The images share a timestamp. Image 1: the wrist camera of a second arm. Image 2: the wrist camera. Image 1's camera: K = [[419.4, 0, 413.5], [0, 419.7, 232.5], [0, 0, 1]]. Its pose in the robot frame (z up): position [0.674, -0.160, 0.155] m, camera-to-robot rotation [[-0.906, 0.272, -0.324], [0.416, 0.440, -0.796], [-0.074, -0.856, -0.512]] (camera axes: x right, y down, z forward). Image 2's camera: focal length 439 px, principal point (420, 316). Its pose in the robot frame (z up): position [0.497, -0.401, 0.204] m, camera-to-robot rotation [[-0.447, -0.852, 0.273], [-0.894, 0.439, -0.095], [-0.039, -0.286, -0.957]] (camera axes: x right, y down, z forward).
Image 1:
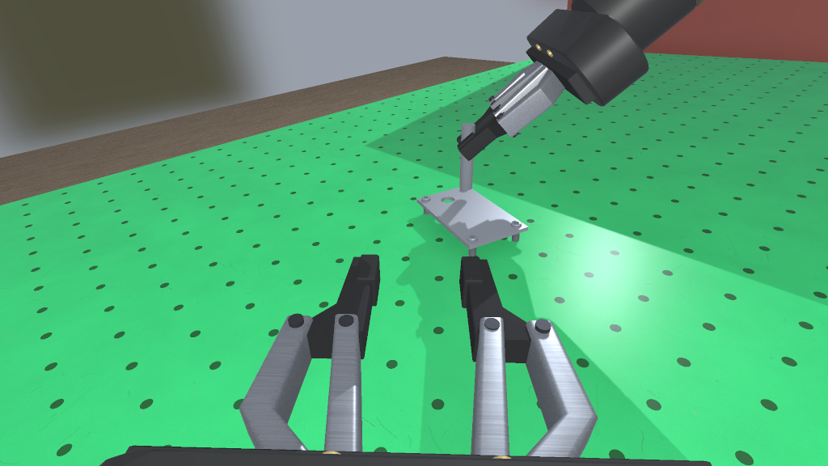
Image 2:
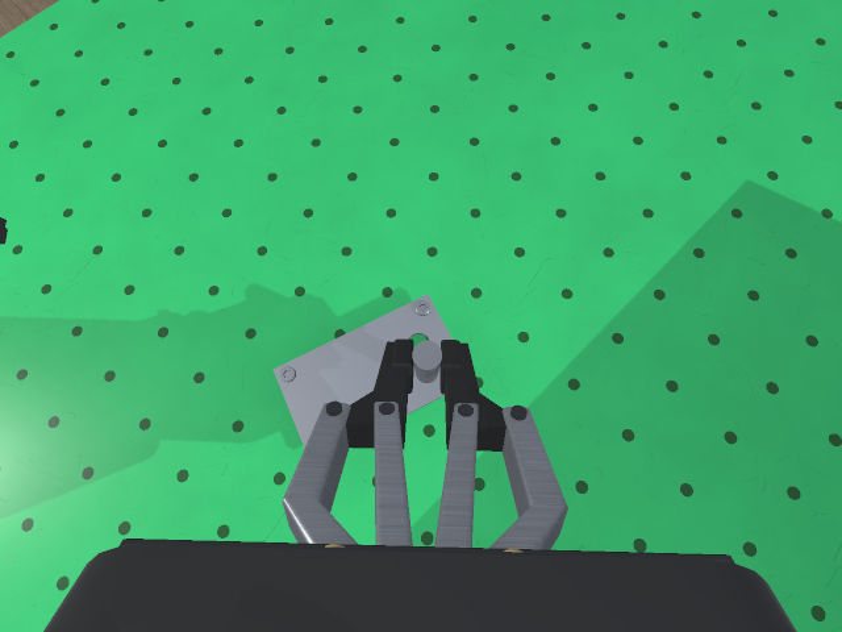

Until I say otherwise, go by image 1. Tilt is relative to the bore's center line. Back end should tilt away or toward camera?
toward
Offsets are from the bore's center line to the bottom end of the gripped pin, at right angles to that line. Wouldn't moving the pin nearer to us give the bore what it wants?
Yes
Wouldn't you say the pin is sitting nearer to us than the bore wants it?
No
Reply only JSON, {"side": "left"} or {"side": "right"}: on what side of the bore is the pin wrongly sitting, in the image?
{"side": "right"}
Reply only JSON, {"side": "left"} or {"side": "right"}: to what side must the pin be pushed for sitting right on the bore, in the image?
{"side": "left"}
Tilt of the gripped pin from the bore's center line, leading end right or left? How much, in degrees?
2.8 deg left
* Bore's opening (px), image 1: (447, 199)
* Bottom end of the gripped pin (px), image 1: (465, 187)
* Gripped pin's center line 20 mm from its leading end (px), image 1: (466, 162)
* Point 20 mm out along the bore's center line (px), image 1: (446, 175)
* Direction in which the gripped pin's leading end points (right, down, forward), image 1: [0.02, 0.87, 0.49]
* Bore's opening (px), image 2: (418, 344)
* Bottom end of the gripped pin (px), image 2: (426, 372)
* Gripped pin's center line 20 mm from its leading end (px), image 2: (427, 366)
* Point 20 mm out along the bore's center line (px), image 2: (416, 333)
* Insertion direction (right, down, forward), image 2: [0.04, 0.29, 0.96]
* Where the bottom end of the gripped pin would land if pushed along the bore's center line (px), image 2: (427, 374)
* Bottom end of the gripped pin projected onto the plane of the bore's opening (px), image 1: (465, 196)
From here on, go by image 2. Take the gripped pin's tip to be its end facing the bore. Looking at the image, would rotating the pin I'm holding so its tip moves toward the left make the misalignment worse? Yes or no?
Yes
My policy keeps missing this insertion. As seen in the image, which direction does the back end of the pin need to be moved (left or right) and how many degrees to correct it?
Left, 1.6 degrees
